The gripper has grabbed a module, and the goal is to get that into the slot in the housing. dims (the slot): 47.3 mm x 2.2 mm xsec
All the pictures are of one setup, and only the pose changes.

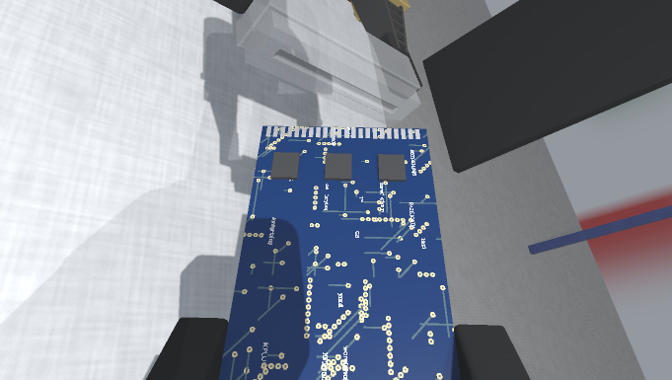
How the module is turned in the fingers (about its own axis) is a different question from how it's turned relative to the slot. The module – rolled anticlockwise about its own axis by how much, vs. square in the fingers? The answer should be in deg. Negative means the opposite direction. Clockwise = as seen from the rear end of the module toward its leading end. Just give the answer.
0

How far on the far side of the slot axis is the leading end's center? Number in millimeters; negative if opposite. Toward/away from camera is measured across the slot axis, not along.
1.5

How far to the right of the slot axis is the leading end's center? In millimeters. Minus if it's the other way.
-2.6

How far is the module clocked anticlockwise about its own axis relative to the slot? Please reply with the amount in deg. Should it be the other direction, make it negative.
40
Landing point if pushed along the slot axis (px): (335,90)
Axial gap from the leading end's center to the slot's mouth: 15.2 mm

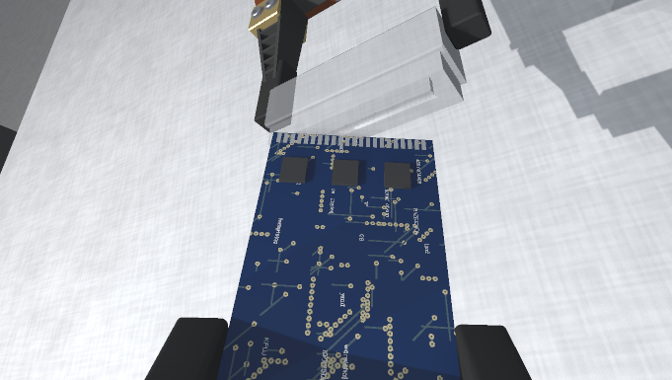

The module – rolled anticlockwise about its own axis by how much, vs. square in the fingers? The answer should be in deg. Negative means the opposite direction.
0

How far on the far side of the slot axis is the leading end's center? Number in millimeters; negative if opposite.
2.1

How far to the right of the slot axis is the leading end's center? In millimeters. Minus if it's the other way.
-1.8

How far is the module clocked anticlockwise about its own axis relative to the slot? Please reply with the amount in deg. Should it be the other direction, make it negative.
-34
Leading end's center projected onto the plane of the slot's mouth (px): (352,128)
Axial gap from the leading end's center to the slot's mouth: 3.3 mm

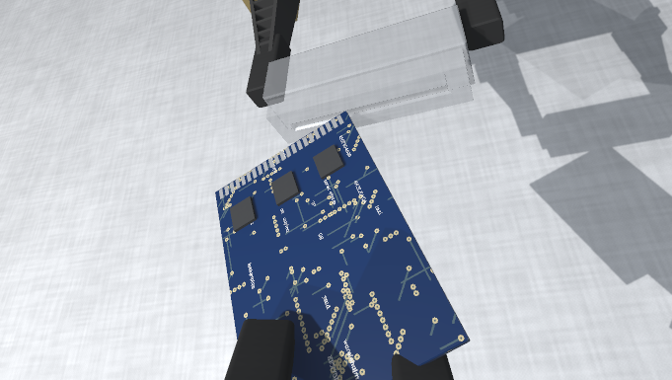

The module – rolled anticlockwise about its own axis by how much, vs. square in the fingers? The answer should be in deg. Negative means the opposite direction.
27

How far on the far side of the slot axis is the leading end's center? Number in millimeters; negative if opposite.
11.2

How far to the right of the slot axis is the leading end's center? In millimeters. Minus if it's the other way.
-24.6

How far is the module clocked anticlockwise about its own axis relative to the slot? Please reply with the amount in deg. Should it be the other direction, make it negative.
3
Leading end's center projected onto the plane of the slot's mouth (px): (283,128)
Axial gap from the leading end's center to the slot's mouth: 9.4 mm

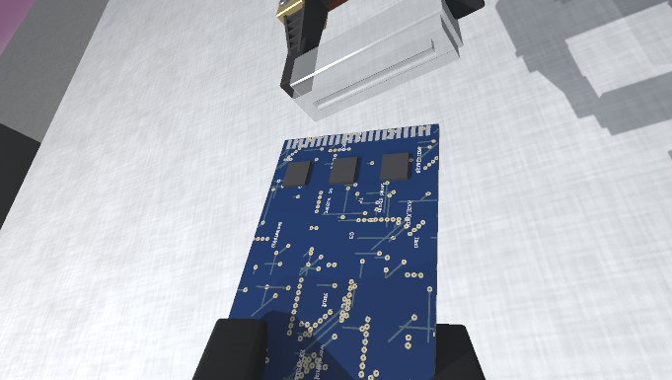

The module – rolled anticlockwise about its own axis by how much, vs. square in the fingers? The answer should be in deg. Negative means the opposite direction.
20

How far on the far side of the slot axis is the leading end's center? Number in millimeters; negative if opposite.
-5.8

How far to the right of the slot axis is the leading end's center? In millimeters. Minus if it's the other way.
-3.6

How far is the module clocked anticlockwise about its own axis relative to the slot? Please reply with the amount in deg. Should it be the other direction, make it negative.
-15
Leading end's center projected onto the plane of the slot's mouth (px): (360,67)
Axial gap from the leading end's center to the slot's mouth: 30.0 mm

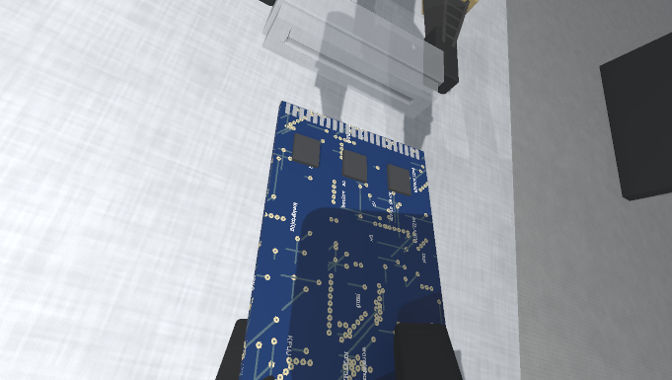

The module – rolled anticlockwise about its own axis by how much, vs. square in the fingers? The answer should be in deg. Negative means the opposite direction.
-28

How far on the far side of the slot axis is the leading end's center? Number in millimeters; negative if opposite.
-3.1

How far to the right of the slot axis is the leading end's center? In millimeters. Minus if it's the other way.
3.9

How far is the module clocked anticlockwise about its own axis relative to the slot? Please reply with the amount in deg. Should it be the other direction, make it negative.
0
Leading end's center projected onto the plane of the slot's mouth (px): (365,68)
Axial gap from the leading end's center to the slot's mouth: 25.4 mm

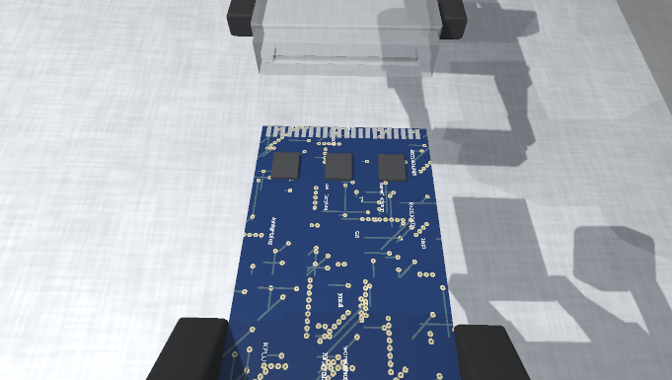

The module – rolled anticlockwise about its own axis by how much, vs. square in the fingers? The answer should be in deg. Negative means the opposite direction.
0

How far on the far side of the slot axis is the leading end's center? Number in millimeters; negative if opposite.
0.0

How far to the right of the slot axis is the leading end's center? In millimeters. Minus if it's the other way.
0.0

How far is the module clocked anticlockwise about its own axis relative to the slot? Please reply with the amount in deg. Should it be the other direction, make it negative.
0
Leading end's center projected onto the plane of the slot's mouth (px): (345,60)
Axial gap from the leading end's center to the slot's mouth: 28.6 mm

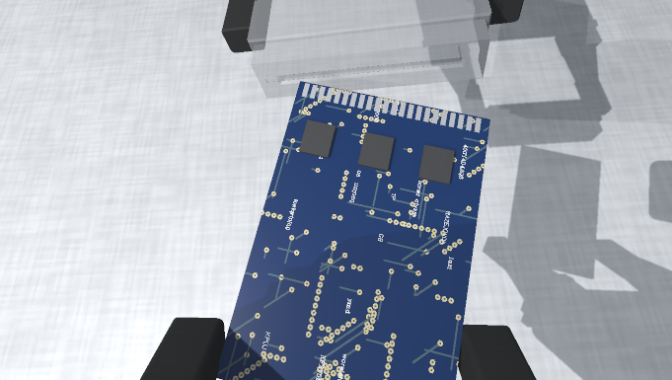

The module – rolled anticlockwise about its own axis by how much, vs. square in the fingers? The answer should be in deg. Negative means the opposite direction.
2

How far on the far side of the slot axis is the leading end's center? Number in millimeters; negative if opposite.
-0.5

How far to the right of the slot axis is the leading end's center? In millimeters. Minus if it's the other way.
5.7

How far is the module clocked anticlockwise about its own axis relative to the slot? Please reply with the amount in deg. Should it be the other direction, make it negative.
-9
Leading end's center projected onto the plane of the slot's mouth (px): (390,68)
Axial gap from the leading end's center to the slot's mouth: 10.5 mm

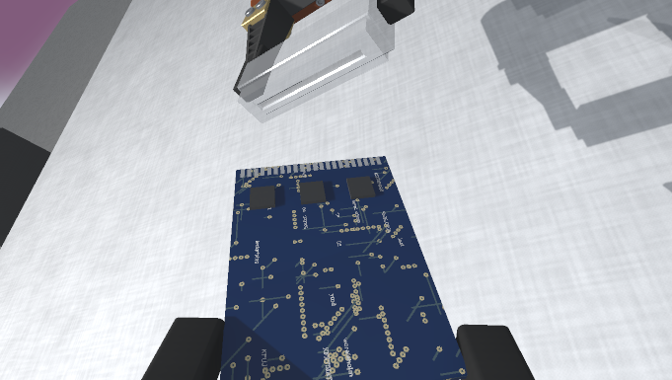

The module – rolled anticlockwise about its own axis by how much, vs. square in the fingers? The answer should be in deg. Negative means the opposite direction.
0

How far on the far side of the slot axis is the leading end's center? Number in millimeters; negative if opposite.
3.8

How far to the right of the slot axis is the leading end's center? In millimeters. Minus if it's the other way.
7.3

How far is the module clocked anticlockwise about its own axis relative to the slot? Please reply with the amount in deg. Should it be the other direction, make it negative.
-36
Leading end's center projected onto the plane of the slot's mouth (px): (325,94)
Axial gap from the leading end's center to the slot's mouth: 33.6 mm
